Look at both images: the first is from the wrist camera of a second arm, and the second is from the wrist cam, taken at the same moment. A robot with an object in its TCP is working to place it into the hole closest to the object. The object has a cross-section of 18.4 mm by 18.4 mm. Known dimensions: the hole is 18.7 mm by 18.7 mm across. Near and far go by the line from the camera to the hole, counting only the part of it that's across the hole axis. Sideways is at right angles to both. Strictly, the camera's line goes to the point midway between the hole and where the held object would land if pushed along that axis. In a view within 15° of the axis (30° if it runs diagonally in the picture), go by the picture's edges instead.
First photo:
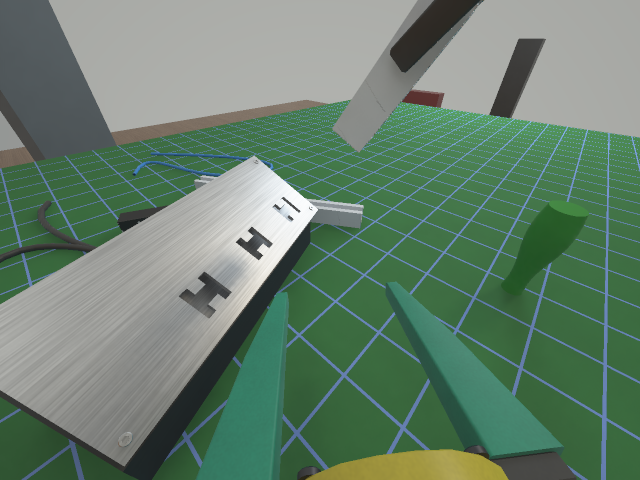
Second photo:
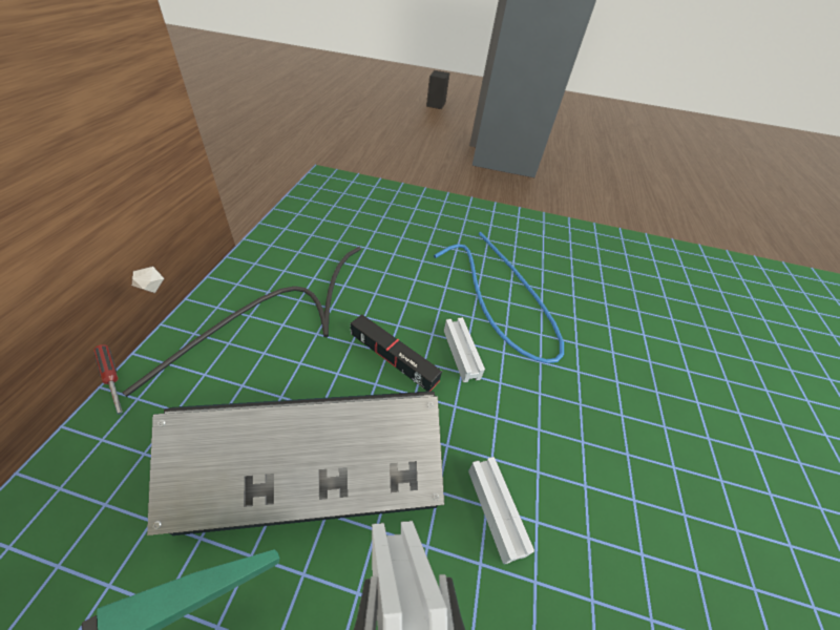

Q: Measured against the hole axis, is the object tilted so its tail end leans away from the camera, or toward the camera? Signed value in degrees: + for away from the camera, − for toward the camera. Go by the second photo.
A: -1
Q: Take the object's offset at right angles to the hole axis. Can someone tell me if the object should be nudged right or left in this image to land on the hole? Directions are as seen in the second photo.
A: It should be nudged right.
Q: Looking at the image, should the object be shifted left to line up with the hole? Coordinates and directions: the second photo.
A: No
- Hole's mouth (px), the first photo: (287, 209)
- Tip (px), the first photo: (350, 137)
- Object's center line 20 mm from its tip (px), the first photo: (374, 104)
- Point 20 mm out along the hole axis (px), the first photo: (299, 193)
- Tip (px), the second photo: (392, 544)
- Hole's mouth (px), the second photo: (403, 476)
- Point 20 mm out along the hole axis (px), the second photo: (407, 485)
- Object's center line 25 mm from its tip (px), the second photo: (398, 572)
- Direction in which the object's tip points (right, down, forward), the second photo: [-0.14, 0.18, 0.97]
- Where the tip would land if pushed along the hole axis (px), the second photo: (381, 487)
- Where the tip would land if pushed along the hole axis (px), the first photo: (283, 223)
